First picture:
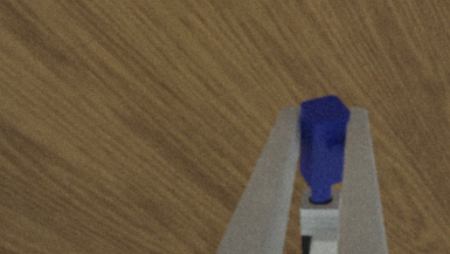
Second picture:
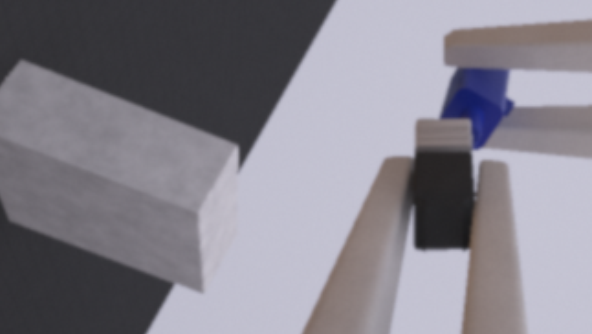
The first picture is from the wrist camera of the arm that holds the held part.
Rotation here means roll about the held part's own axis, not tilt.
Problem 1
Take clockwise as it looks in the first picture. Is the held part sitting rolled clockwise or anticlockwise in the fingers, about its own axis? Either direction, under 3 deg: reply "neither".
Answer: Anticlockwise
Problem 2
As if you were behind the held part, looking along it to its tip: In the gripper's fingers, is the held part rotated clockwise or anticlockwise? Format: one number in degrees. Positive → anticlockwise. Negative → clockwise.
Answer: 29
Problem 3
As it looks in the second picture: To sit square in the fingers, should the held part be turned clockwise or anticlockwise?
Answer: Anticlockwise
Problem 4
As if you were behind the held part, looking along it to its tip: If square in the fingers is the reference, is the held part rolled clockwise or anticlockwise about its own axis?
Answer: Anticlockwise
